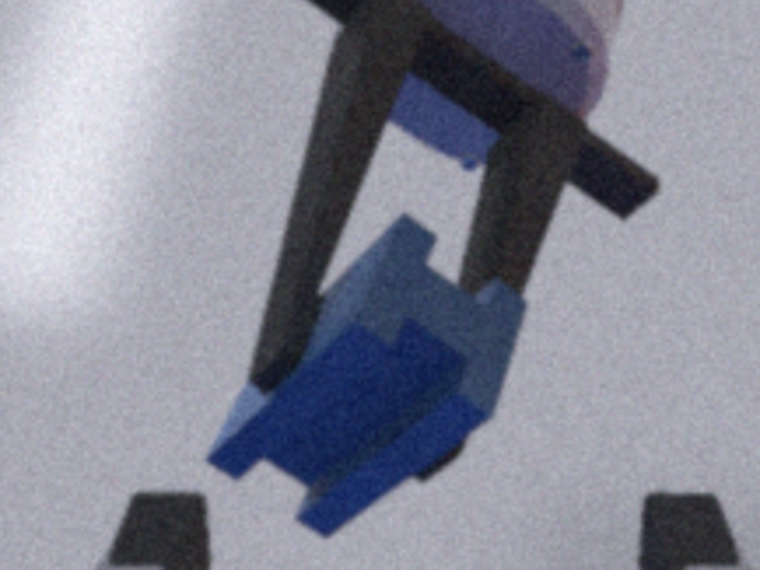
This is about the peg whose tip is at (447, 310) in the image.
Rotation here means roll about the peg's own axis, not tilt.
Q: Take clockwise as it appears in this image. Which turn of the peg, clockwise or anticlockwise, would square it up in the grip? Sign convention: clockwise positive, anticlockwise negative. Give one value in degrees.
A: -4
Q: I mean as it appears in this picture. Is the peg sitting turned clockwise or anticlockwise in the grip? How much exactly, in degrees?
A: Clockwise, 4°
